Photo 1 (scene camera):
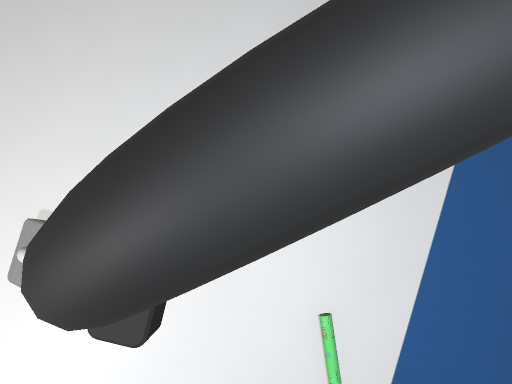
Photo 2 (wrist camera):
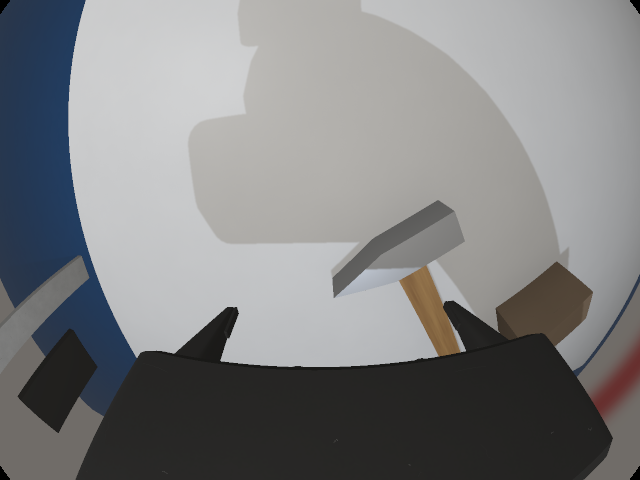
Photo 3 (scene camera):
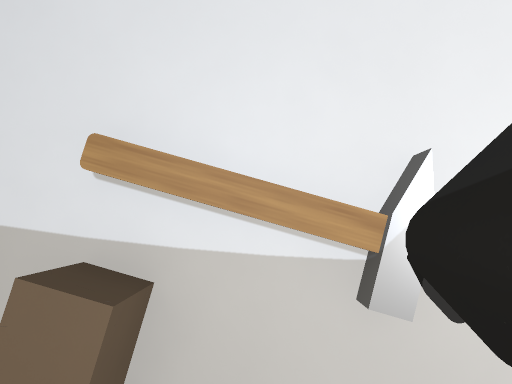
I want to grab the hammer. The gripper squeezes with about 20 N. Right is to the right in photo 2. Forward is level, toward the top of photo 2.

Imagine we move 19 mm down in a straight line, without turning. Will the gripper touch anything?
No.
